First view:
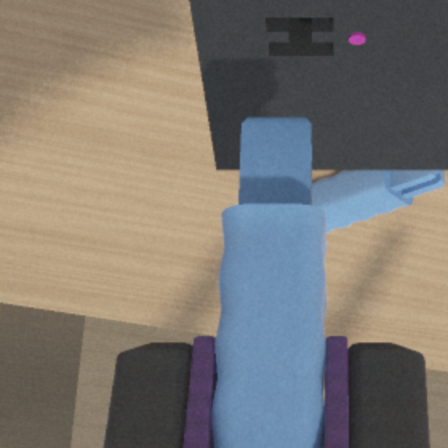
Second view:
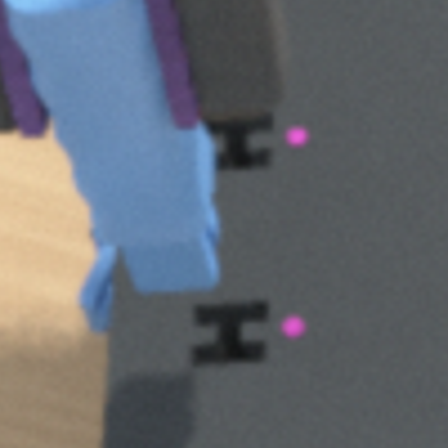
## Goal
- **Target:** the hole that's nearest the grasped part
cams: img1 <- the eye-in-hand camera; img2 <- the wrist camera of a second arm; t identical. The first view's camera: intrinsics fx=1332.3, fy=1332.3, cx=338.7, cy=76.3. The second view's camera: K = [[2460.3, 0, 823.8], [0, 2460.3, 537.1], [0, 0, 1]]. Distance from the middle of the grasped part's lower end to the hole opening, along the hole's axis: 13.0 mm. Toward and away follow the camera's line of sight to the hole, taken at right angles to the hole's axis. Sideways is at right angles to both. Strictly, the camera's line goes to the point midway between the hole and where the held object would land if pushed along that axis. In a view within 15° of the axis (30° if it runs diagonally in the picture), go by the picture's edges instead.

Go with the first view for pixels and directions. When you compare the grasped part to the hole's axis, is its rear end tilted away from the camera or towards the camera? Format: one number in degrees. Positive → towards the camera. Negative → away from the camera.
-2
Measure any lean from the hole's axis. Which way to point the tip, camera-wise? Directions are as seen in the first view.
Away from the camera.
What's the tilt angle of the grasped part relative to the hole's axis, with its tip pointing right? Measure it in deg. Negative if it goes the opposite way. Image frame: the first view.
0
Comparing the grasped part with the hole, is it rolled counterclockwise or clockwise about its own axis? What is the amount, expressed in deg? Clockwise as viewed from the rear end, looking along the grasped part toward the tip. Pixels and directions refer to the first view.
0 deg
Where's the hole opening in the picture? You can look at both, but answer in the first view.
(300, 37)
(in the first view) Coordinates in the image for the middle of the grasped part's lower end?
(277, 132)
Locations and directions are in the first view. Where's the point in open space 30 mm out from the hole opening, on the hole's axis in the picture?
(296, 265)
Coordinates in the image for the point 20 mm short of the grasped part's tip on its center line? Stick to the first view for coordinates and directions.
(273, 294)
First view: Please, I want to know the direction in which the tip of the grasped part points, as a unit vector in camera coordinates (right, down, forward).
[0.00, -0.86, 0.52]
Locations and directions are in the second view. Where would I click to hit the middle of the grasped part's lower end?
(180, 263)
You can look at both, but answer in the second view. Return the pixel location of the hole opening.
(229, 333)
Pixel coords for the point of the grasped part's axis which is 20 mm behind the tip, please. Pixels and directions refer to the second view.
(135, 138)
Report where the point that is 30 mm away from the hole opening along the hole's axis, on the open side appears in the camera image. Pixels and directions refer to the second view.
(168, 149)
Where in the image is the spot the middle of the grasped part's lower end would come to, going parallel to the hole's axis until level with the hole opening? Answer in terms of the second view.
(206, 338)
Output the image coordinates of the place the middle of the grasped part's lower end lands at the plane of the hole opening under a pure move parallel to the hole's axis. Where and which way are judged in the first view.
(280, 39)
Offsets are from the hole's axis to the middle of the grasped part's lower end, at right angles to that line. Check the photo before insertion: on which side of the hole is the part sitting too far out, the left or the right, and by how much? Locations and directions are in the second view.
The left, 2 mm
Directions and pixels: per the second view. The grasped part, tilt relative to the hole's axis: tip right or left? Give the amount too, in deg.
0 deg
